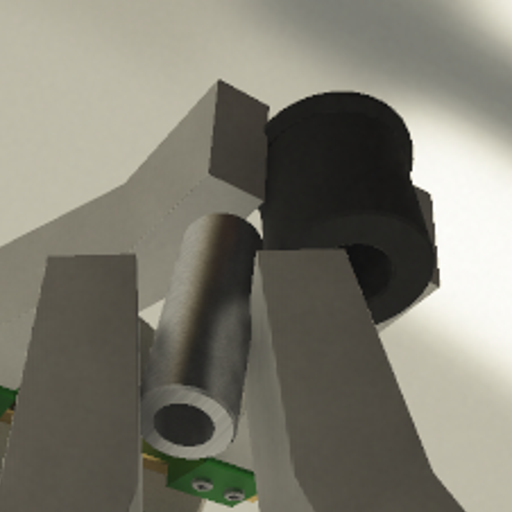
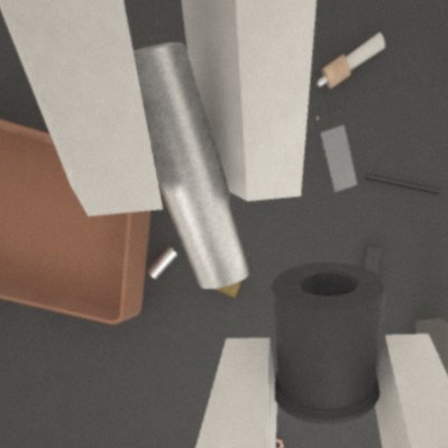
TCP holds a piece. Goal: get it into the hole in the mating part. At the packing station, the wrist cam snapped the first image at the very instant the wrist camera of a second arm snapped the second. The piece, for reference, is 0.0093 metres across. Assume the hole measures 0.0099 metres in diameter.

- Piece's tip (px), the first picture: (222, 248)
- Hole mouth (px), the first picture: (350, 277)
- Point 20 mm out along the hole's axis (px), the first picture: (377, 408)
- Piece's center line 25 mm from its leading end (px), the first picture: (188, 404)
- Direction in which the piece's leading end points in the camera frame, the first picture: [0.19, -0.68, 0.71]
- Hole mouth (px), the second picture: (328, 282)
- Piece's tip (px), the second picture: (226, 275)
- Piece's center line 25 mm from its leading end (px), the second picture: (157, 81)
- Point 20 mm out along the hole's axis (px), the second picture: (331, 144)
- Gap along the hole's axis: 2.5 mm
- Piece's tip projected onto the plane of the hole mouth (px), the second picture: (228, 290)
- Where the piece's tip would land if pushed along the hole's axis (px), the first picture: (222, 234)
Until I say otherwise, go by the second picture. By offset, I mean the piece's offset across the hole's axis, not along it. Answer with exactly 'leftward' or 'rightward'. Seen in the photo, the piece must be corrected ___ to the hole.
rightward
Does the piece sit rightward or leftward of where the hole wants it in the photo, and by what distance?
Leftward, 17.0 mm
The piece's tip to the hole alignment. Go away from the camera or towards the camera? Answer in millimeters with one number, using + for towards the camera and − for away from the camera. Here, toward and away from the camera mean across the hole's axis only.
-1.1
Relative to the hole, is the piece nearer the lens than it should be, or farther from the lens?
Nearer
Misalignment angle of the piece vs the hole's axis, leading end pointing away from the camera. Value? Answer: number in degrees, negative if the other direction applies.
-2
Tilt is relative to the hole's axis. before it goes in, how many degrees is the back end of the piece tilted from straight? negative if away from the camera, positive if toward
-2°
